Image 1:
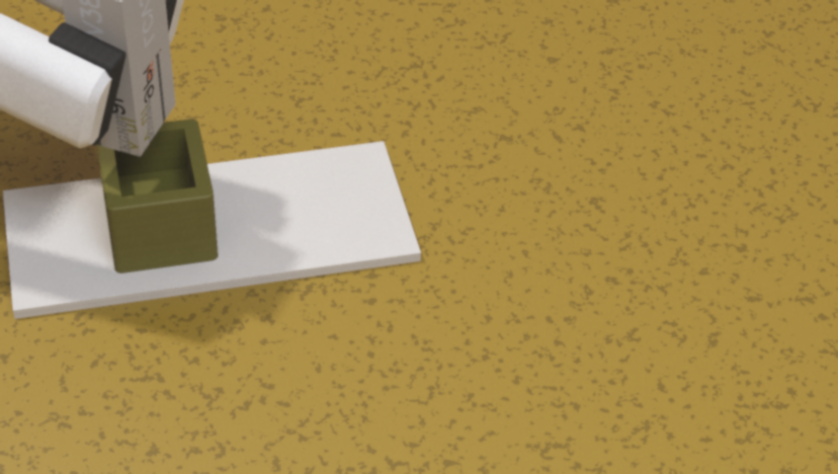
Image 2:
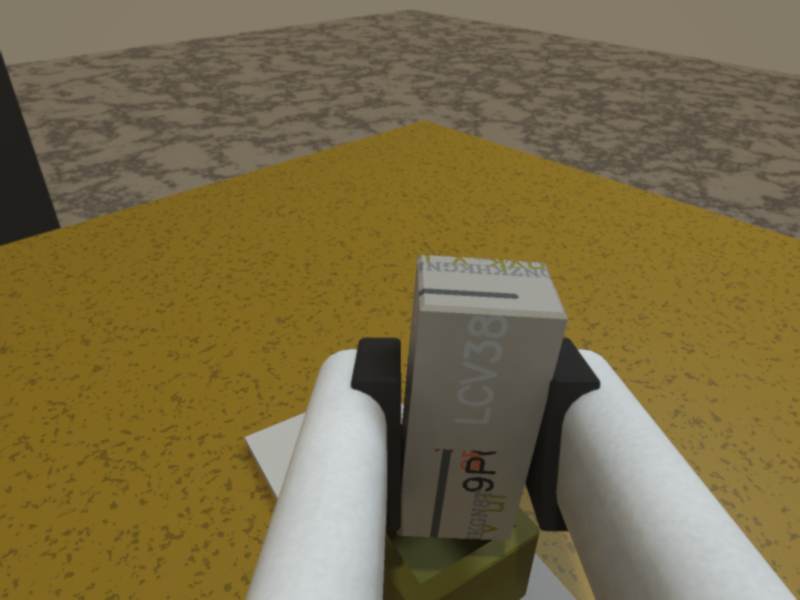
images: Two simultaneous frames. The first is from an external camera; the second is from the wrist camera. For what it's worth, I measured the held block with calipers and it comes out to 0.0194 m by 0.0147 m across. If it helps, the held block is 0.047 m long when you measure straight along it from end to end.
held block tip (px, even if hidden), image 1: (130, 124)
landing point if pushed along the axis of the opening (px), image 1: (134, 158)
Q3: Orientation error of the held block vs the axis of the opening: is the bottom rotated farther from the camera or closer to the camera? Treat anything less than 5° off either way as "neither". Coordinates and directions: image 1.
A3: neither
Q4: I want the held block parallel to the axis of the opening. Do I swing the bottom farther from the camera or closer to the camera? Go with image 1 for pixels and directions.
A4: closer
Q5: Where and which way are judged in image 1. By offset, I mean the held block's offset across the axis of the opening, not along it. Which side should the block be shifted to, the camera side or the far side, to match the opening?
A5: The camera side, 1.9 mm.
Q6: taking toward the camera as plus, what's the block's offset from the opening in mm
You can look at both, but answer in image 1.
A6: -1.9 mm
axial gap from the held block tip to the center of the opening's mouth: 10.8 mm
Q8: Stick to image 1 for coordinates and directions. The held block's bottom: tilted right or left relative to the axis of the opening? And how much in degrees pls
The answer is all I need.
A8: 0.4° right
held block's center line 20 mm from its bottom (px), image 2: (463, 424)
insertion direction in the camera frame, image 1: [-0.02, 0.73, 0.68]
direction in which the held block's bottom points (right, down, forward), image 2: [-0.07, 0.85, 0.53]
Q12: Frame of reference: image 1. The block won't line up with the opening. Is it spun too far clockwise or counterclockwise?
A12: It's spun 32.3° too far clockwise.
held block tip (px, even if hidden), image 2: (450, 504)
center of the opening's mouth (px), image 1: (153, 161)
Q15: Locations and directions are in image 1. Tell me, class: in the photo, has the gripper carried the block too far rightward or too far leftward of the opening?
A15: It has carried it too far leftward.
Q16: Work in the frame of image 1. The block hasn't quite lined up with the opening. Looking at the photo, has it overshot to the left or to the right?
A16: It has overshot to the left.
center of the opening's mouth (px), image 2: (442, 518)
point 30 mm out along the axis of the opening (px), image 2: (451, 408)
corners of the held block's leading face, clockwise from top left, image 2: (400, 473), (495, 477), (505, 539), (400, 534)
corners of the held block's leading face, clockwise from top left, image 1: (121, 93), (172, 107), (139, 156), (87, 141)
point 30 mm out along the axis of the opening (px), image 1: (142, 63)
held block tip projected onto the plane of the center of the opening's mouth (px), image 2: (447, 540)
